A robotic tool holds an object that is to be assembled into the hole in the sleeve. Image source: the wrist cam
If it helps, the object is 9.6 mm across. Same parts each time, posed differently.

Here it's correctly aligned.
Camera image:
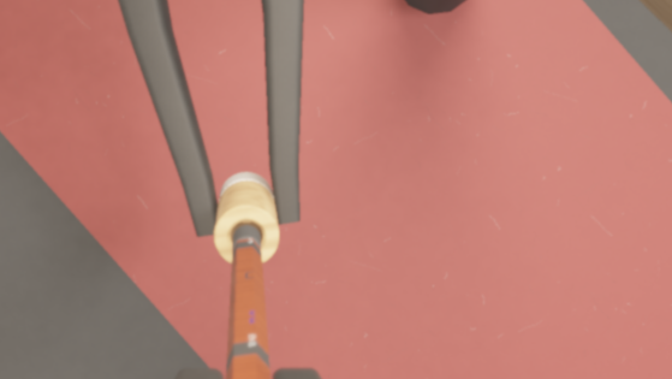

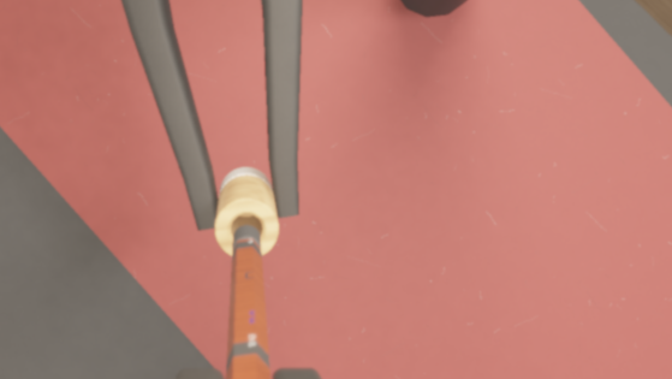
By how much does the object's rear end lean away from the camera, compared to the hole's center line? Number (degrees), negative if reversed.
0
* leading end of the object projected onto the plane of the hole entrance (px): [246, 232]
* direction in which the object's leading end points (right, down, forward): [0.02, -0.43, 0.90]

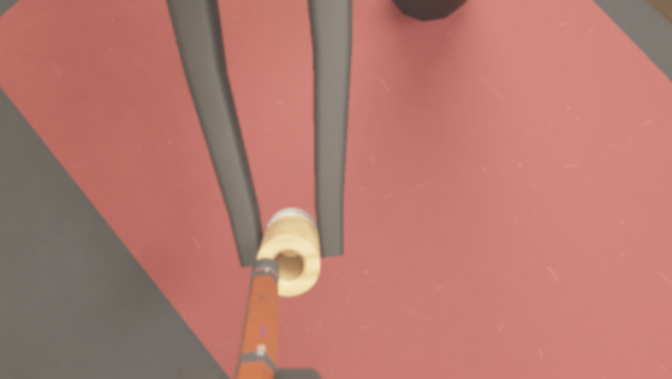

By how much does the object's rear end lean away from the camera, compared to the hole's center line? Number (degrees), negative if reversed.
-1
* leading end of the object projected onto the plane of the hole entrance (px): [265, 268]
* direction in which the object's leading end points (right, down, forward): [0.08, -0.32, 0.94]
